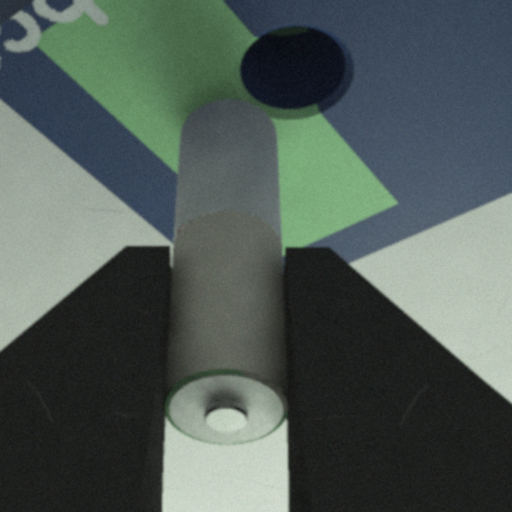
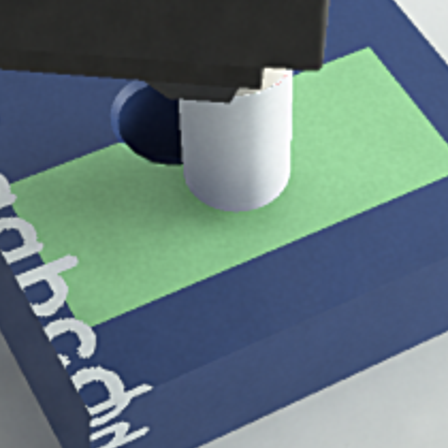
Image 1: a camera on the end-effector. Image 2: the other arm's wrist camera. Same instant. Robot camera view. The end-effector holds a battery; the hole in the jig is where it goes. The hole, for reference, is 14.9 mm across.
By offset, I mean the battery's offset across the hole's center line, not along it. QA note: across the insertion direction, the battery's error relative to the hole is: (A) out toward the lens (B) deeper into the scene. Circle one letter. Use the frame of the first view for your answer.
B
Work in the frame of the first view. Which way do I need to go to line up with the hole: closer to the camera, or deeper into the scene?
Closer to the camera.
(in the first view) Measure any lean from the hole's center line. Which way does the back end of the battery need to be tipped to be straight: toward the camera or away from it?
The back end needs to be tipped away from the camera.
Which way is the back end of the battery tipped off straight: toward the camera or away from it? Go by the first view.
The back end is tipped toward the camera.
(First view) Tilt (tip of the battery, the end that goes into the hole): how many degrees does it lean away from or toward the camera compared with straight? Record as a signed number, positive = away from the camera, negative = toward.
6°
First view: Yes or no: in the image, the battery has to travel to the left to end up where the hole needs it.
No
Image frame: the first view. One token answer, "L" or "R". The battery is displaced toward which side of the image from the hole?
L
